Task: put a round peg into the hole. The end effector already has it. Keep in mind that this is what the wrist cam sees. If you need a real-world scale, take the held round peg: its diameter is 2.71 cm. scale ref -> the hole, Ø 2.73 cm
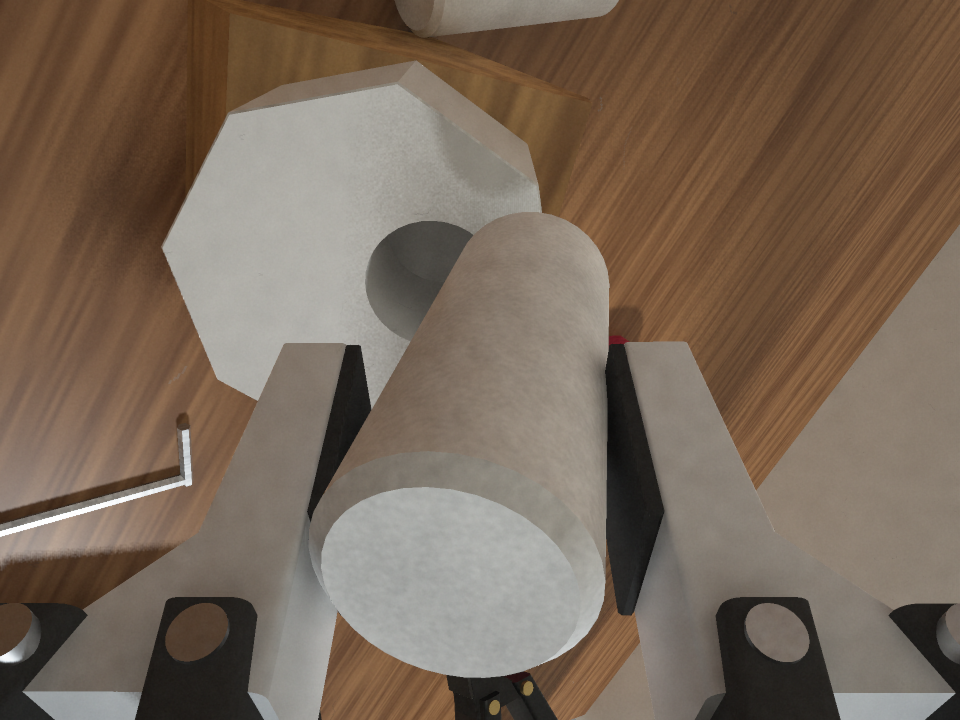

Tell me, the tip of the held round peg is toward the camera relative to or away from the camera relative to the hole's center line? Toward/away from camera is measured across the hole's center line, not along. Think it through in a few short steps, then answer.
Leading end at (531, 282), hole at (432, 286)
Gap along the axis ≈ 13.9 mm
Pushed straight in, it lands at (527, 254)
Its miss has a component of 32.8 px toward the camera
Scale that way ≈ 4.69 px/mm
Offset = 32.8 / 4.69 = 7.0 mm
So: Toward
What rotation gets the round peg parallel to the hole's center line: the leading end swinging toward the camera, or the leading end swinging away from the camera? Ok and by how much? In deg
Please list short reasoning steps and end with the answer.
If it were straight, the round peg would be seen about 24° from end-on
It's seen about 23° from end-on
Its rear end leans 24 - 23 = 1° toward the camera, so its leading end points away from the camera
So: Toward, 1°
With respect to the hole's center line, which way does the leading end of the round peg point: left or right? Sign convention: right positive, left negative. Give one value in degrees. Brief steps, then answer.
Leading end at (531, 282)
50 mm back along its center line: (485, 452)
If it were straight, that would be at (560, 459)
The difference has a component of 74.9 px left
At about 8.88 px/mm, that's 74.9 / 8.88 = 8.4 mm
Its rear end leans asin(8.4 / 50) = 10° that way, so its leading end points right
So: 10
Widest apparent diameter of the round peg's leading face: 129 px
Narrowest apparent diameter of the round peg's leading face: 119 px
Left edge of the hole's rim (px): (365, 285)
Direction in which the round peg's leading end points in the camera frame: [0.18, -0.48, 0.86]
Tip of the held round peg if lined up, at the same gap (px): (427, 316)
